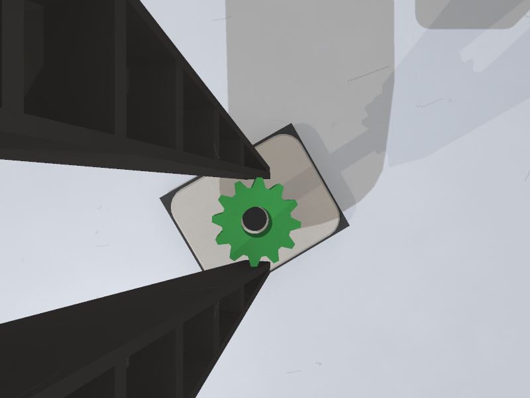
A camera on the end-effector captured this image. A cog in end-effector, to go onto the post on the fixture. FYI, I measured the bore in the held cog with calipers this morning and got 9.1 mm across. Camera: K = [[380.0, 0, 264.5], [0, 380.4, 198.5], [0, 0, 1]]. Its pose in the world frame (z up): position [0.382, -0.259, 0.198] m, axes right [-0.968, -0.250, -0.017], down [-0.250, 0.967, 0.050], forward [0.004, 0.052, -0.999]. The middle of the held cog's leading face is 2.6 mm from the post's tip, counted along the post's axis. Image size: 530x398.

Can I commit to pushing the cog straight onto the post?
Yes. It's lined up and straight, so guide it straight on.
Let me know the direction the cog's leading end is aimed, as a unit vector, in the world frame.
[0.08, 0.07, -0.99]
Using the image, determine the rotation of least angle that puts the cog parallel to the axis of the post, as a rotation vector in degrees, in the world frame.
[0, 0, 0]
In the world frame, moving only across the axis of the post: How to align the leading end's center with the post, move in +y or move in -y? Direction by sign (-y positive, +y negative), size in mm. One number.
0.2
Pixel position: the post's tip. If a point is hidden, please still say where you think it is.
[254, 218]
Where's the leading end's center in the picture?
[254, 219]
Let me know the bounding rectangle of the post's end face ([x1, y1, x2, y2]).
[242, 206, 266, 230]
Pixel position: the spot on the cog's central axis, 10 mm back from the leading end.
[256, 221]
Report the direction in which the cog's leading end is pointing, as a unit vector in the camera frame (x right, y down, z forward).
[-0.08, 0.00, 1.00]
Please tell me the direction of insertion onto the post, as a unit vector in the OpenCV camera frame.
[-0.07, 0.00, 1.00]
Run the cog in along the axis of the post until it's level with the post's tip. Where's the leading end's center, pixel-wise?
[254, 219]
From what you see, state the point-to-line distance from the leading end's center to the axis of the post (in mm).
0.2 mm
